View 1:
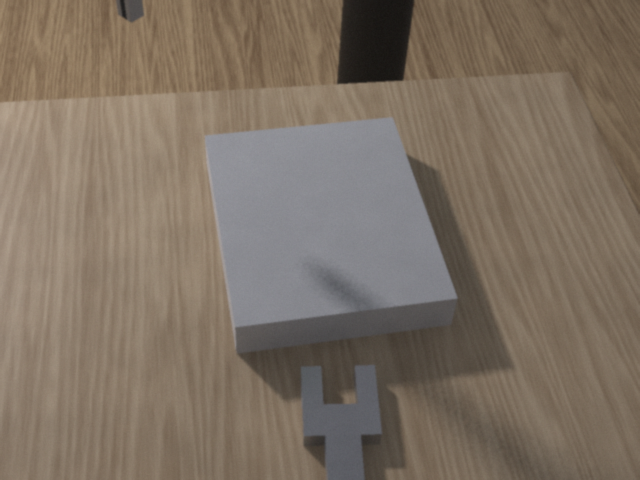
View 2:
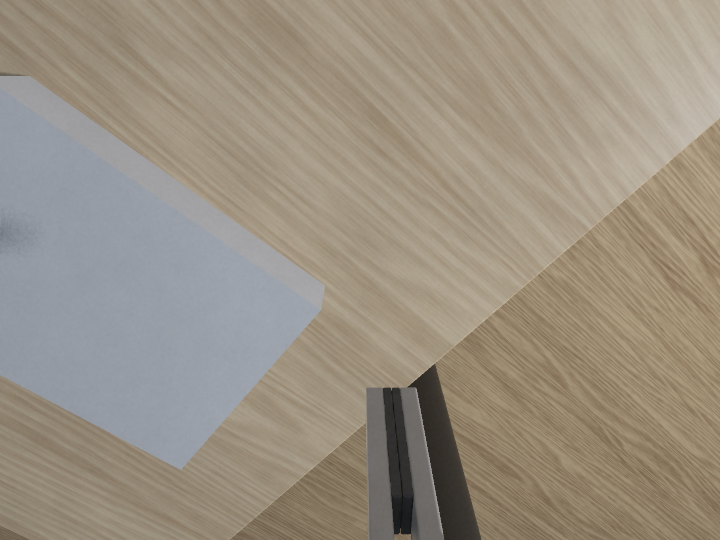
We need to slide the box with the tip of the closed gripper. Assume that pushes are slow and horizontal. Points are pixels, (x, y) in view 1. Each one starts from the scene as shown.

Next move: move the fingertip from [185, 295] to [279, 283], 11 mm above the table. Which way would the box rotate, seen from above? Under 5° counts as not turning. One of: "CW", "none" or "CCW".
CCW

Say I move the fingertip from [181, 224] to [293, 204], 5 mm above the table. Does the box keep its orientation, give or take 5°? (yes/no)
no

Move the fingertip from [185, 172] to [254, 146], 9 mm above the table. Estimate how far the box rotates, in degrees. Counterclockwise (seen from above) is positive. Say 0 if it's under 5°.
-18

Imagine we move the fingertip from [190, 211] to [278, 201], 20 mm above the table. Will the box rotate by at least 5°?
Yes

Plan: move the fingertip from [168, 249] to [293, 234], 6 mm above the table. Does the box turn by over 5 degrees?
No.

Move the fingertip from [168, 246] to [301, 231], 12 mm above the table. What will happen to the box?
It slides along with almost no turn.

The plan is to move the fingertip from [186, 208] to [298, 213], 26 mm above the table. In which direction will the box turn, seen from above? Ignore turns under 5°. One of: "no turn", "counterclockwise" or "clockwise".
no turn

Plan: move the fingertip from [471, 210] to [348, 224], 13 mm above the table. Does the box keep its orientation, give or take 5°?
Yes

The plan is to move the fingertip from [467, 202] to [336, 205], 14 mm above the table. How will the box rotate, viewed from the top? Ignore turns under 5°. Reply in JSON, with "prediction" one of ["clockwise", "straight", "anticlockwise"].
{"prediction": "anticlockwise"}

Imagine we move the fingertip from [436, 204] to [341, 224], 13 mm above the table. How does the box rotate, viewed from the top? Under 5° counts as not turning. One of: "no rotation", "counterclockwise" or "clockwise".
no rotation
